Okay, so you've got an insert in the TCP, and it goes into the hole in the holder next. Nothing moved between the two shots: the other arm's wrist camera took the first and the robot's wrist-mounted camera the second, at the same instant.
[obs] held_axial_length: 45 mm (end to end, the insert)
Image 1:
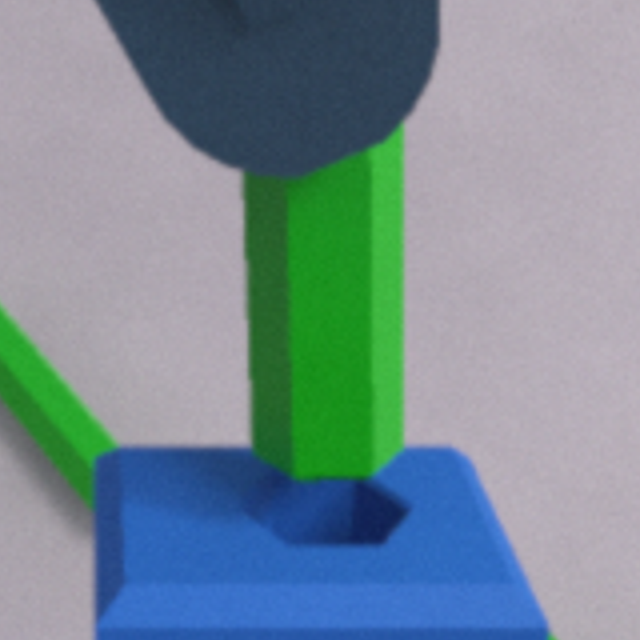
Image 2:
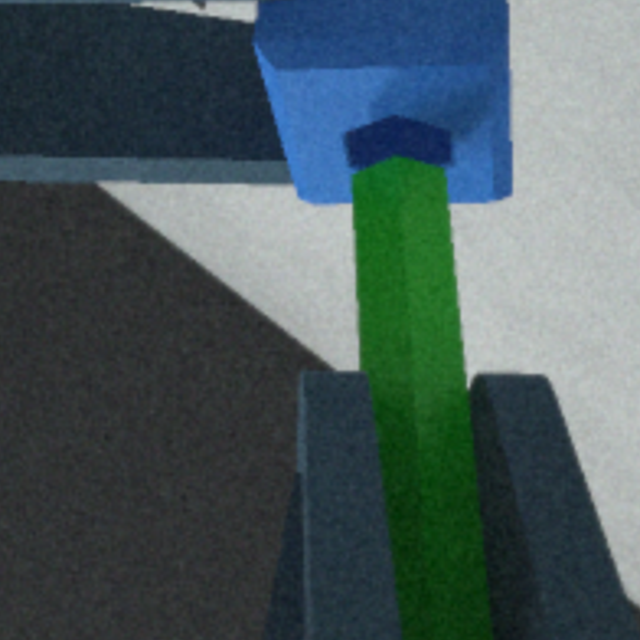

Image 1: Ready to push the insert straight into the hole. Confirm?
Not yet. Swing the insert's back end 4° right and 4° to the near side, pivoting on its tip. Turn it 3° counterclockwise, as seen from its back end. Then guide it straight in.
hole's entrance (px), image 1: (324, 505)
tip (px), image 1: (328, 457)
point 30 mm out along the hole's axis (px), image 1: (356, 3)
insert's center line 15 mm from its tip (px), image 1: (323, 209)
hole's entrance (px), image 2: (399, 149)
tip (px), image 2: (398, 182)
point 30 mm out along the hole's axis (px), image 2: (389, 503)
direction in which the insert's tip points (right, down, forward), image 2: [0.01, -0.79, 0.61]
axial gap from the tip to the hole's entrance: 3.2 mm
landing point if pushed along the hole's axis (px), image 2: (399, 149)
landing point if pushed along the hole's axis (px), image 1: (325, 505)
